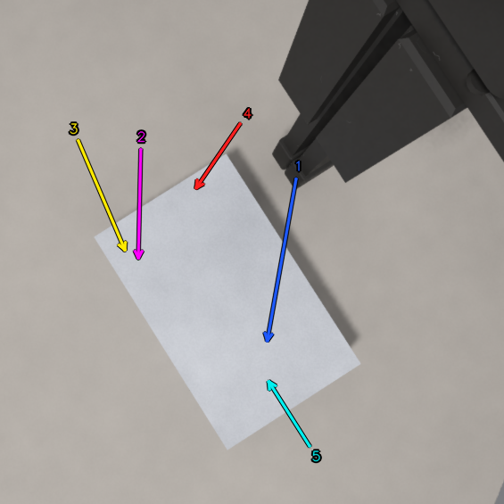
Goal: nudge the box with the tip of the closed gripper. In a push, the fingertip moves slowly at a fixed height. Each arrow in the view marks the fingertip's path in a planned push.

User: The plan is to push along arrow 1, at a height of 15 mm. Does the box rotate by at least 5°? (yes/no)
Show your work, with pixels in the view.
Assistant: The push goes from [296, 178] to [267, 340].
In the view, it goes mostly down.
The center of mass is at [225, 298].
The push's line passes right of the center of mass.
Pushing down, right of the center of mass, turns it clockwise.
Answer: yes
